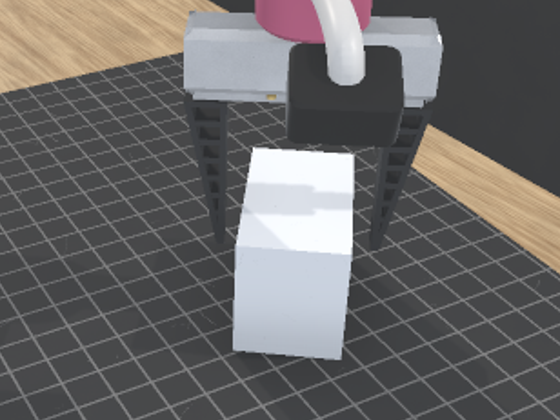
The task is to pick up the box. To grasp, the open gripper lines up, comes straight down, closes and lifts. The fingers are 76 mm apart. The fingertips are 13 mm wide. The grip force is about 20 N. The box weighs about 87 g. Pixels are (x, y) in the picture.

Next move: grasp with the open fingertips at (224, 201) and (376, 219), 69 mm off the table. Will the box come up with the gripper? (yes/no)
no
